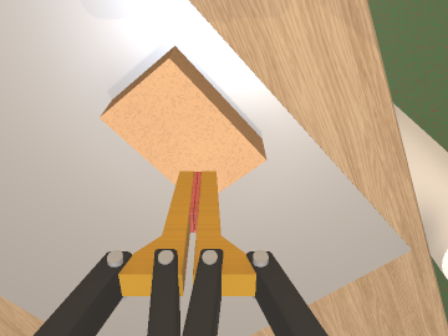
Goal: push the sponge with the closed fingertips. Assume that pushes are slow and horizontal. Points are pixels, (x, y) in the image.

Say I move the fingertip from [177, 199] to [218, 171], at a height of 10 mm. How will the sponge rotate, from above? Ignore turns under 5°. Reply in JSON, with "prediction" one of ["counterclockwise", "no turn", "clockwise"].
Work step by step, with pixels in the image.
In the image, it goes mostly right.
The center of mass is at [187, 129]. Projected to the push's height, it's at [188, 125].
The push's line passes below the center of mass.
Pushing right, below the center of mass, turns it counterclockwise.
Answer: {"prediction": "counterclockwise"}
